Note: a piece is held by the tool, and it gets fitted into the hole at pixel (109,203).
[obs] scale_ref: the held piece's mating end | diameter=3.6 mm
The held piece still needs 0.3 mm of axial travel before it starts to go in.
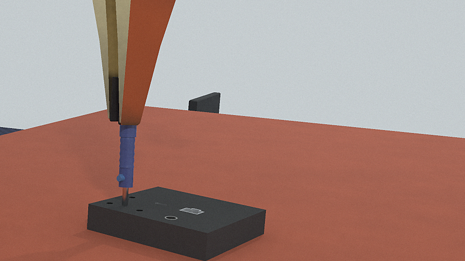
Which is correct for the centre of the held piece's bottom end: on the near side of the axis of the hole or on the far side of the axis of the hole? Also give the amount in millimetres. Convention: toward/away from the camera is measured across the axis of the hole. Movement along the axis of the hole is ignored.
Can't tell exactly from this view: probably between 12 mm to the near side and 2 mm to the near side. A closer look or another angle would help.
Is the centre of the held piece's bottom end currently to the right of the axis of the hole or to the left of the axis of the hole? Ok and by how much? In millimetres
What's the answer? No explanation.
right, 9 mm
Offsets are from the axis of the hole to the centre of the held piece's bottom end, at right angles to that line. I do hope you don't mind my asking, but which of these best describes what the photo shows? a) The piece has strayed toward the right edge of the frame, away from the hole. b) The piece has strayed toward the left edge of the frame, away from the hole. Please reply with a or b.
a
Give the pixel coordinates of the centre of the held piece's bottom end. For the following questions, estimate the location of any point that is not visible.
[124, 205]
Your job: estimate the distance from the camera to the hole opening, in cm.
41.8 cm
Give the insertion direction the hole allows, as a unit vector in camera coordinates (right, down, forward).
[-0.08, 0.99, 0.12]
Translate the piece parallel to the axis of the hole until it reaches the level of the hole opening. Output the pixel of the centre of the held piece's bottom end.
[124, 205]
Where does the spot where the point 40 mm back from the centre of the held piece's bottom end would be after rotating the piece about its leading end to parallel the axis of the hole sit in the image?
[129, 141]
